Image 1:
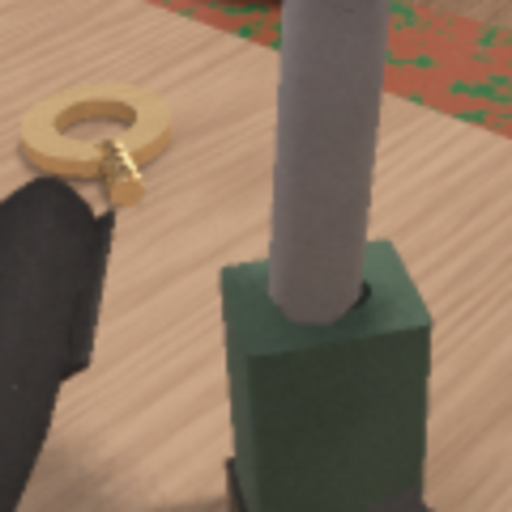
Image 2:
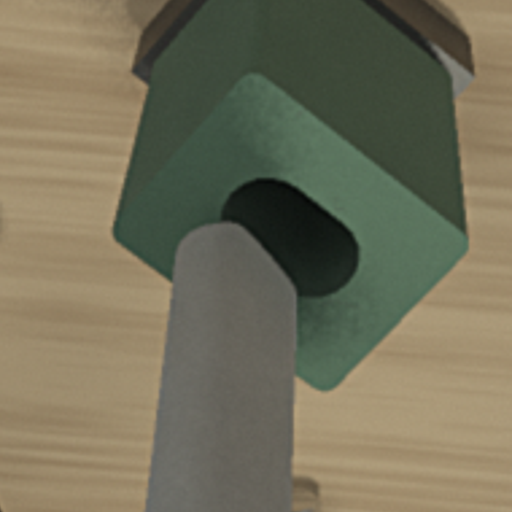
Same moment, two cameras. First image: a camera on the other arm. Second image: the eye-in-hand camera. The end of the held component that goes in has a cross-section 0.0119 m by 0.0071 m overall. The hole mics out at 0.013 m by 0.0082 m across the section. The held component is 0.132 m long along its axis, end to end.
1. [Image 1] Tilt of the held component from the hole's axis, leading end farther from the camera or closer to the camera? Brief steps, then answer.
If it were straight, the held component would be seen about 51° from end-on
It's seen about 48° from end-on
Its tail end leans 51 - 48 = 3° closer to the camera, so its leading end points farther from the camera
=> Farther

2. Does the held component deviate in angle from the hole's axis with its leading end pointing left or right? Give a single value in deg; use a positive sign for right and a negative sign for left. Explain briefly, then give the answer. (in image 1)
Leading end at (312, 313)
30 mm back along its center line: (328, 119)
If it were straight, that would be at (306, 114)
The difference has a component of 21.5 px right
At about 8.65 px/mm, that's 21.5 / 8.65 = 2.5 mm
Its tail end leans asin(2.5 / 30) = 5° that way, so its leading end points left
=> -5

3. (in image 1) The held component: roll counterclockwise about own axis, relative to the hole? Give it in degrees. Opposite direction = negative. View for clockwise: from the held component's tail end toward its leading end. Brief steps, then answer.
Across its leading end, its midline runs from (284, 312) to (339, 313)
Matched to the hole, that would run from (285, 316) to (338, 309)
So it's rolled about 12° clockwise
=> -12

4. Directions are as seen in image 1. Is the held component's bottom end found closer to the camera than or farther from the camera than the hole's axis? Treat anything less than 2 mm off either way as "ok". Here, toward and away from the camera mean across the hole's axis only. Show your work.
Image 1: leading end at (312, 313), hole at (322, 294)
Image 2: leading end at (238, 255), hole at (290, 238)
Let g be the gap along the axis, d the offset away from image 1's camera, and s the offset to the right in image 1
s ≈ -1.5 mm
In image 1 it looks -2.4 mm out along the axis: 0.78 g + 0.62 d = -2.4
In image 2 it looks 1.8 mm out along the axis: 0.43 g - 0.59 d + 0.69 s = 1.8
Solving: g = 0.5 mm, d = -4.5 mm
=> Closer

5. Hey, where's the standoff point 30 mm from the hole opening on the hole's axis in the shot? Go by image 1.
(318, 98)

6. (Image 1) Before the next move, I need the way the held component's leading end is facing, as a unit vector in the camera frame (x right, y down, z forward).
[-0.04, 0.86, 0.51]

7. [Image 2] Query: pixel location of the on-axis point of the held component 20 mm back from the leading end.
(228, 389)

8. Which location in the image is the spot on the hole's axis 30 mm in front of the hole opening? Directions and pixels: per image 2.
(276, 416)

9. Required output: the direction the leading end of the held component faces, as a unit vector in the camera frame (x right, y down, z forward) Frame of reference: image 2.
[0.01, -0.52, 0.85]

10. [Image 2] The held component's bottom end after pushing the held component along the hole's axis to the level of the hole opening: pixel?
(238, 253)

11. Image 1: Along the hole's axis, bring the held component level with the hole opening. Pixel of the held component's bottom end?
(312, 315)
